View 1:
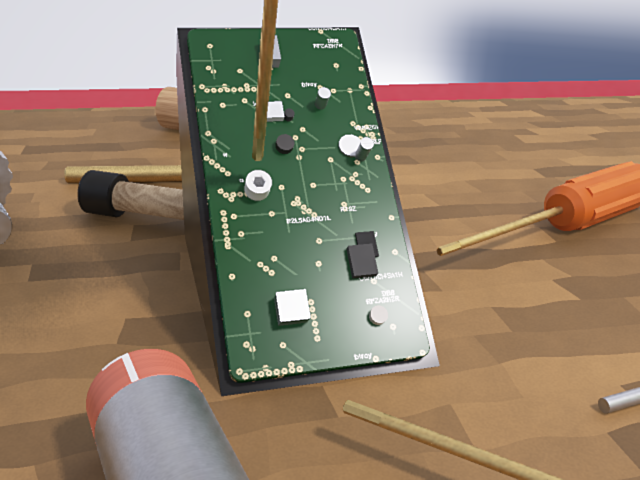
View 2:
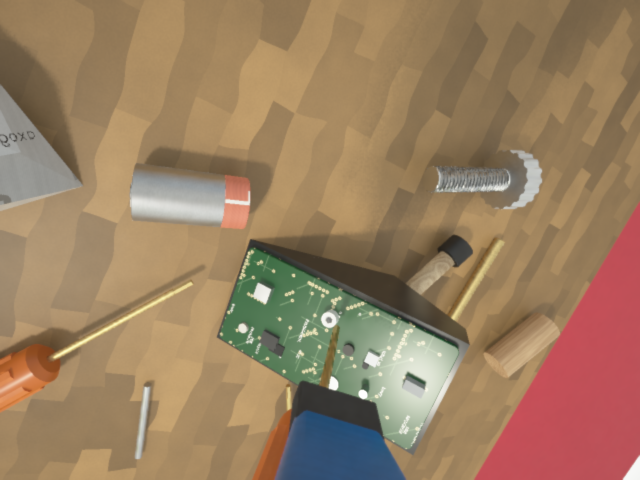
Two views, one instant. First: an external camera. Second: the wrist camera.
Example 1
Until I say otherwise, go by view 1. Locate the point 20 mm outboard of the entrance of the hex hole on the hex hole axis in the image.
(267, 148)

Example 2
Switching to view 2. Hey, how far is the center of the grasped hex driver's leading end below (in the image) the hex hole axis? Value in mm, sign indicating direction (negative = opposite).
2.0

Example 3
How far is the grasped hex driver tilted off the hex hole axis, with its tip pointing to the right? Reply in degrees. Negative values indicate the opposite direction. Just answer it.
-11.7

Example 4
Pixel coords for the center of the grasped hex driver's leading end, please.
(336, 327)

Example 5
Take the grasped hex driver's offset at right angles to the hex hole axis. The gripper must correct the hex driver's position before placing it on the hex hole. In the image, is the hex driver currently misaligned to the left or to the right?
To the right

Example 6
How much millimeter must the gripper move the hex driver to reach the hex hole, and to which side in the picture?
5.5 mm to the left

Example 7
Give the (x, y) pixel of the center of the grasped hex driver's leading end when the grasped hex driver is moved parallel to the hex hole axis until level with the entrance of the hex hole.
(339, 325)

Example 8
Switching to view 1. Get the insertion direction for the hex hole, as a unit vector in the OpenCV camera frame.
[-0.20, 0.39, 0.90]

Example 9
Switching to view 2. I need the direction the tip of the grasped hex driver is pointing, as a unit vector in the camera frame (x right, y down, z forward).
[0.13, -0.12, 0.98]

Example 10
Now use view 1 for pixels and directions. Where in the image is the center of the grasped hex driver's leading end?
(257, 157)

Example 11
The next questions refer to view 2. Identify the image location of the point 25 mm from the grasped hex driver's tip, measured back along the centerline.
(331, 350)

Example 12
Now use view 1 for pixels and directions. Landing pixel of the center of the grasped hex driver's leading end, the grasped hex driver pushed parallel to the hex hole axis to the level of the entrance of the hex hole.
(255, 164)

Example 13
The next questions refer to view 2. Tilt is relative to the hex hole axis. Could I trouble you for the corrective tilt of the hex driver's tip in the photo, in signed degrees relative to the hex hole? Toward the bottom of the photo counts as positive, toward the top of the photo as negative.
+2.6°

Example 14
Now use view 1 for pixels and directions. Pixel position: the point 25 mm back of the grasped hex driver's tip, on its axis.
(262, 96)

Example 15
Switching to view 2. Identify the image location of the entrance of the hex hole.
(328, 320)

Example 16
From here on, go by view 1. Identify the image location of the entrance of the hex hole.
(258, 181)

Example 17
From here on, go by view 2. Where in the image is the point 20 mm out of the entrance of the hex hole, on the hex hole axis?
(315, 333)

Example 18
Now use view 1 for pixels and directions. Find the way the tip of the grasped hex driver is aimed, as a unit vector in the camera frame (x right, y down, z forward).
[-0.13, 0.57, 0.81]

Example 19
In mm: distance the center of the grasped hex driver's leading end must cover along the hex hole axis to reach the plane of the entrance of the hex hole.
4.4 mm

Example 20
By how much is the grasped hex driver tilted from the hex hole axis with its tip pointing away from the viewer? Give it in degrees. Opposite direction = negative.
-10.5

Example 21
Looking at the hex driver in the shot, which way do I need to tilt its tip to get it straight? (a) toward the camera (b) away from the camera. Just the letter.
b
